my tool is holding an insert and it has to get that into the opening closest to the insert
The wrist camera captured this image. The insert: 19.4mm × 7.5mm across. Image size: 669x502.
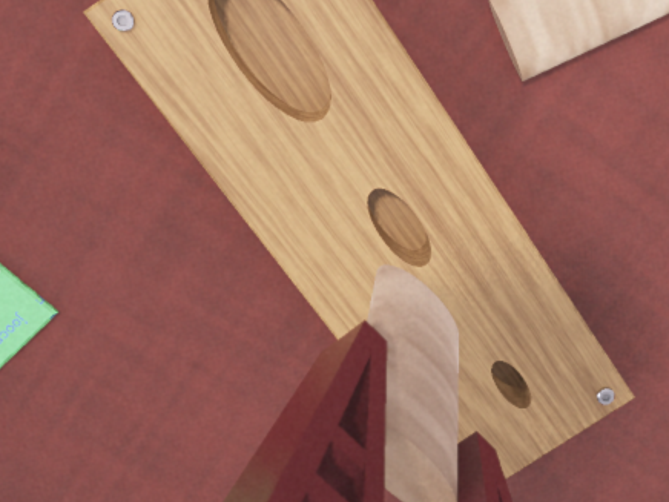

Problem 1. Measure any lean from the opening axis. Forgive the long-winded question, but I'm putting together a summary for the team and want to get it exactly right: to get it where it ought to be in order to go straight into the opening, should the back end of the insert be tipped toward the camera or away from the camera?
Toward

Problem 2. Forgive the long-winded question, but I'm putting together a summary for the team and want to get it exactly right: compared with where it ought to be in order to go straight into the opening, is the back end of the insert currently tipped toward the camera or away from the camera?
Away

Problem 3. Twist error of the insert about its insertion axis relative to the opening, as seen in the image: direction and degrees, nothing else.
counterclockwise 7°

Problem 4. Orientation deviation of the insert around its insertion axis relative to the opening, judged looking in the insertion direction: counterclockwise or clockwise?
counterclockwise

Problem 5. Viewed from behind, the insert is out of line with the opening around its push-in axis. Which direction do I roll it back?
Clockwise

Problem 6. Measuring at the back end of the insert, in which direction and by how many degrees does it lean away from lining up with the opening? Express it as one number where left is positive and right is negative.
+11°

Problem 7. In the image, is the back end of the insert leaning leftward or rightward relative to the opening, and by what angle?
Leftward, 11°

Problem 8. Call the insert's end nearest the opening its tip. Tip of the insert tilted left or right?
Right

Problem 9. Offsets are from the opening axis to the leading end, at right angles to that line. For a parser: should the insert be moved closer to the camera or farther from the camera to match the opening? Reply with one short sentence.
It should be moved farther from the camera.
